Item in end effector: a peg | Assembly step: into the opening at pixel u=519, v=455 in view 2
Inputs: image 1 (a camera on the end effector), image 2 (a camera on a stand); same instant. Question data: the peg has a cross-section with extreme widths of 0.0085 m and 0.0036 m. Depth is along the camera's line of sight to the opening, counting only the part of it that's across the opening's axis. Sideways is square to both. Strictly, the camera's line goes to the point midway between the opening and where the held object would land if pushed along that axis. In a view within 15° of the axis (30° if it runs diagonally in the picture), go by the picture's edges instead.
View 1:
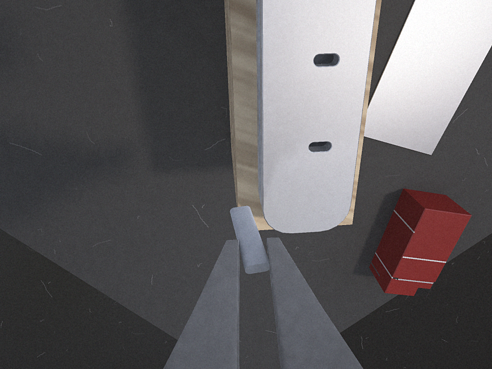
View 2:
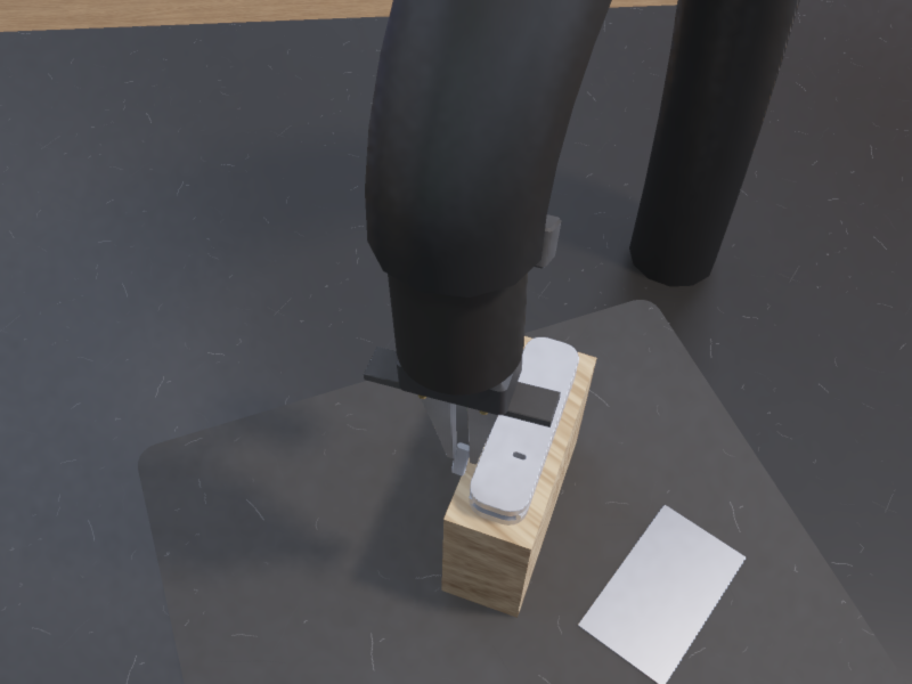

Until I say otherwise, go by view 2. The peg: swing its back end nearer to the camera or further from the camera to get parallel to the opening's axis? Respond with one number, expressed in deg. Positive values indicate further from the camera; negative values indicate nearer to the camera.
4
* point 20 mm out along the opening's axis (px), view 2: [521, 438]
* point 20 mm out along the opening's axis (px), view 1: [336, 167]
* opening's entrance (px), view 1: [320, 147]

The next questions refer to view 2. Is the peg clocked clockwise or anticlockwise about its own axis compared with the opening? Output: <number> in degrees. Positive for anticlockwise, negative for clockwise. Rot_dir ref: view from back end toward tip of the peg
2
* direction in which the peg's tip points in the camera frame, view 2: [-0.11, 0.53, 0.84]

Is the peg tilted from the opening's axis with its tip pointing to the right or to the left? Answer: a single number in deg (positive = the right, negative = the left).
-5

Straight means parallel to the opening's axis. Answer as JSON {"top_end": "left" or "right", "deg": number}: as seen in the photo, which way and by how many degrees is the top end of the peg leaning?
{"top_end": "right", "deg": 5}
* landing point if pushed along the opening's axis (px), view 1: [240, 208]
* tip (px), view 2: [457, 471]
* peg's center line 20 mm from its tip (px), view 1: [249, 240]
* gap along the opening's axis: 1.5 mm
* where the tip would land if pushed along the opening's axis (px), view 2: [457, 472]
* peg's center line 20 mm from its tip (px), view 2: [461, 457]

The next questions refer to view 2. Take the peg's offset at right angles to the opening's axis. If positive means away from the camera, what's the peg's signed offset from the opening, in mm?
-16.9 mm
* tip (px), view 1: [240, 210]

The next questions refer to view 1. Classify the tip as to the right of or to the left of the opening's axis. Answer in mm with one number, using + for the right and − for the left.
-38.1
